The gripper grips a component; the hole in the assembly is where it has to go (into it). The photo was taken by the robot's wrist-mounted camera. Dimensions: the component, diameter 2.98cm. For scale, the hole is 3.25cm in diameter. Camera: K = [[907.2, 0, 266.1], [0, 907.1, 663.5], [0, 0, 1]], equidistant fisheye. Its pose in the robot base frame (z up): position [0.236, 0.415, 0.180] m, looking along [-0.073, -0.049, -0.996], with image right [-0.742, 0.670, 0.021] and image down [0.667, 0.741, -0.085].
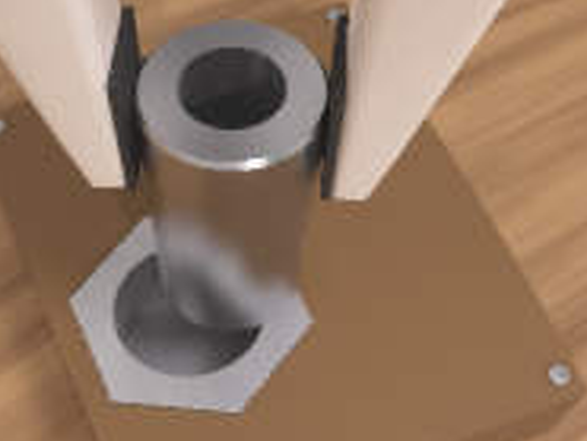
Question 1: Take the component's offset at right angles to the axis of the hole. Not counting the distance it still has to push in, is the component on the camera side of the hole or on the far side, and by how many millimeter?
On the far side, 8.2 mm.
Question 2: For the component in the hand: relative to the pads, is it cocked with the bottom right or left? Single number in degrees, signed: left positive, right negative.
+1
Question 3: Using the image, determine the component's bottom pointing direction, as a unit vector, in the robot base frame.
[-0.04, -0.07, -1.00]
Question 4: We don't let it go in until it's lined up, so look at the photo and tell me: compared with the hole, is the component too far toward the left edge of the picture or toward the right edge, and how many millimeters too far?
Toward the right edge, 9.4 mm
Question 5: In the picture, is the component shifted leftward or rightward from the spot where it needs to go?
It's shifted rightward.
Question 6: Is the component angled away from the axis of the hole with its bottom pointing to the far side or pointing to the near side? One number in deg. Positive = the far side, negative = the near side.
+4
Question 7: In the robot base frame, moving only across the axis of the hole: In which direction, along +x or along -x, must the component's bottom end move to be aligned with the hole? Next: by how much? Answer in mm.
12.5 mm +x
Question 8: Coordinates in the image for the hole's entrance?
(189, 307)
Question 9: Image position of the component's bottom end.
(230, 268)
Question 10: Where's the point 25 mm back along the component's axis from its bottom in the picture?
(230, 213)
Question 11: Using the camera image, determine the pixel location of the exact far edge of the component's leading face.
(225, 209)
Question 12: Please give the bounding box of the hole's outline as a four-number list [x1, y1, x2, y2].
[113, 243, 265, 376]
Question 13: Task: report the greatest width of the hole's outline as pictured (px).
153
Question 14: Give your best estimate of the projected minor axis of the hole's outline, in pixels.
132
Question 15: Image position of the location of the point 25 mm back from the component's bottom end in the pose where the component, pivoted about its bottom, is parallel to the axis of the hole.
(228, 205)
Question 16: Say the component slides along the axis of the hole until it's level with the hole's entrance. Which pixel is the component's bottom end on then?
(230, 271)
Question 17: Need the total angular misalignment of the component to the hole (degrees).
4
